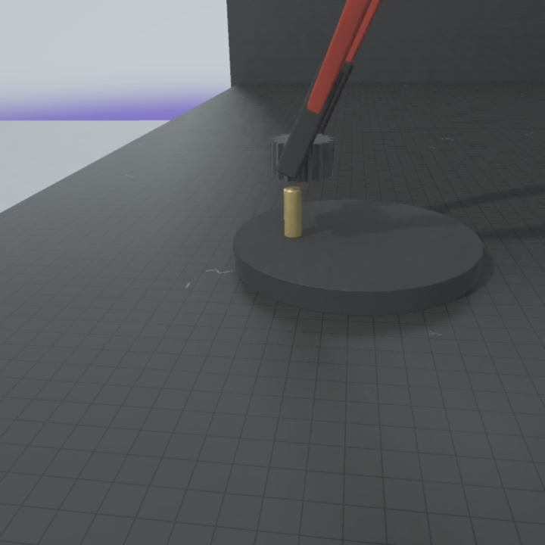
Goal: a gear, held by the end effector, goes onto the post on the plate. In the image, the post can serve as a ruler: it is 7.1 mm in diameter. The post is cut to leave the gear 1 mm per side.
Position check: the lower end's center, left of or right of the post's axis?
Right
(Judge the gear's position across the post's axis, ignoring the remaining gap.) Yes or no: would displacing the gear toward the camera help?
Yes
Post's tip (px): (292, 188)
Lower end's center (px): (302, 174)
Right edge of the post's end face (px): (300, 188)
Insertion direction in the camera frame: [0.03, 0.91, 0.42]
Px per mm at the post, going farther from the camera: 0.7
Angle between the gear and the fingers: 23°
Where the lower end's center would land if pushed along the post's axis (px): (302, 184)
